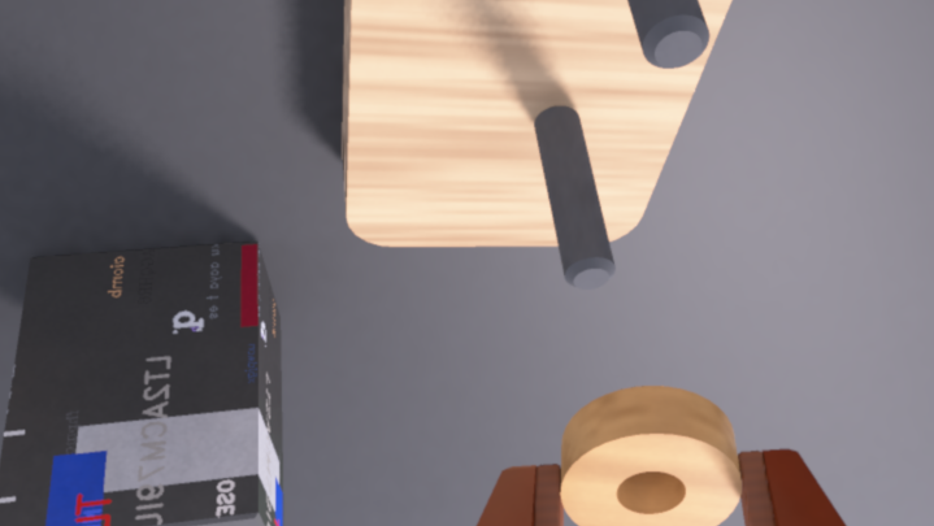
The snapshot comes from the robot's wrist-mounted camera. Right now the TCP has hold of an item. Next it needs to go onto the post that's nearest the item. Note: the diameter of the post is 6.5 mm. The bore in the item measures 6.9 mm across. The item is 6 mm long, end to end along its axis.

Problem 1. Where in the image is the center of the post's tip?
[591, 279]

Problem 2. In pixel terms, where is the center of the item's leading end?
[647, 443]

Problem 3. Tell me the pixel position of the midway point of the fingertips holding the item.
[649, 468]

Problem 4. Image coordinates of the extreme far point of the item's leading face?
[655, 495]

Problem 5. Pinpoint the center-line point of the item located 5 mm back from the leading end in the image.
[650, 481]

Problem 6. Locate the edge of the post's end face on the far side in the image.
[593, 288]

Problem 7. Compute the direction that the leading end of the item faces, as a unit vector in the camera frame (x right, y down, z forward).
[-0.02, -0.68, 0.73]

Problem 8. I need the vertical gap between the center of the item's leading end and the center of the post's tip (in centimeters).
2.62

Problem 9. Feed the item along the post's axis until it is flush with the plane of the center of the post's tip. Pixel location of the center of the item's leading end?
[601, 243]

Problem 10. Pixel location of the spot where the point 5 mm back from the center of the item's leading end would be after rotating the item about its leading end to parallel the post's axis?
[657, 487]

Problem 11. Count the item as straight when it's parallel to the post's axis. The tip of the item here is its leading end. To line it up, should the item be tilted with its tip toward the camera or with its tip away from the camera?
Tilt it 17° with its tip toward the camera.

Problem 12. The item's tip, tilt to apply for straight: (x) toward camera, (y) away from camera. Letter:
x

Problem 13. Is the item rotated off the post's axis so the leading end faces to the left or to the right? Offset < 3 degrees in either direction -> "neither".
right

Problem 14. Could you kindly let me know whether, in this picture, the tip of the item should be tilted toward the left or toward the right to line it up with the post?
The tip should be tilted toward the left.

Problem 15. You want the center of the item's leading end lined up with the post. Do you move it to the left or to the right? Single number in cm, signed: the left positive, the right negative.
0.21

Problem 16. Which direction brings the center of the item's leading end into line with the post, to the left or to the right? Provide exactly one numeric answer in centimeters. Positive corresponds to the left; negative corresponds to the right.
0.21

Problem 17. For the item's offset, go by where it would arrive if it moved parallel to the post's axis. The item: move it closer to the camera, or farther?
Farther
